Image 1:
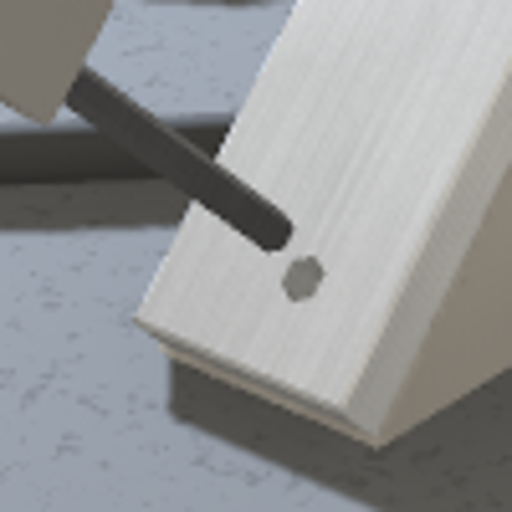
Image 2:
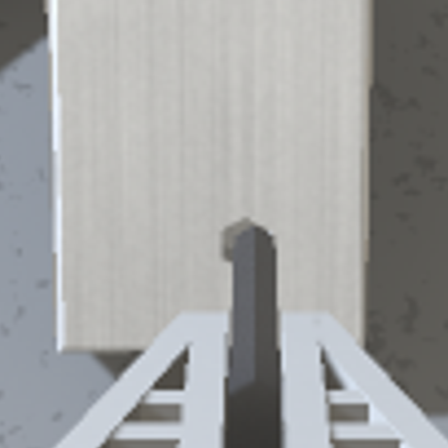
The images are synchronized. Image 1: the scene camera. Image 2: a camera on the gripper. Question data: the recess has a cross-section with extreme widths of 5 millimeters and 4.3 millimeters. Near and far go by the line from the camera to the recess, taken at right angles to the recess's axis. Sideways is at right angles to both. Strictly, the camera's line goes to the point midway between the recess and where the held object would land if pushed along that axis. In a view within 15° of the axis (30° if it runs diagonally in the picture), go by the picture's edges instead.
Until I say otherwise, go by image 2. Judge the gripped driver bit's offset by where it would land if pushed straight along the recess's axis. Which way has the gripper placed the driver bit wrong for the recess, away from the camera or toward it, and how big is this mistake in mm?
Toward the camera, 1.8 mm.

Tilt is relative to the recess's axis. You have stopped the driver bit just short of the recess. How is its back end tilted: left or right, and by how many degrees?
Left, 2°

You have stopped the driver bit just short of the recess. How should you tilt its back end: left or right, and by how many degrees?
Right, 2°

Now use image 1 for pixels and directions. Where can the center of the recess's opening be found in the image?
[303, 278]

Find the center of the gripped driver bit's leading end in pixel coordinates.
[278, 234]

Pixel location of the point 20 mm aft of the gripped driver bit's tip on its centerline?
[162, 149]

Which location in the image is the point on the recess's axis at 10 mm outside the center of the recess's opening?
[249, 239]

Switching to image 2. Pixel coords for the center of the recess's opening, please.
[245, 244]

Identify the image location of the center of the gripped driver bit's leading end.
[254, 246]

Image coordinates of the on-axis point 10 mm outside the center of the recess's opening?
[247, 276]

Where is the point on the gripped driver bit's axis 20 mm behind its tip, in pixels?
[254, 319]

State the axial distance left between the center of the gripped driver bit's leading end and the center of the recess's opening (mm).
7.3 mm

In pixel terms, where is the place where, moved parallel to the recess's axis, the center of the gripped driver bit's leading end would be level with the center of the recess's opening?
[252, 224]

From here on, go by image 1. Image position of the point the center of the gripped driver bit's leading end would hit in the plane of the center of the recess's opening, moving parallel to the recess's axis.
[316, 263]
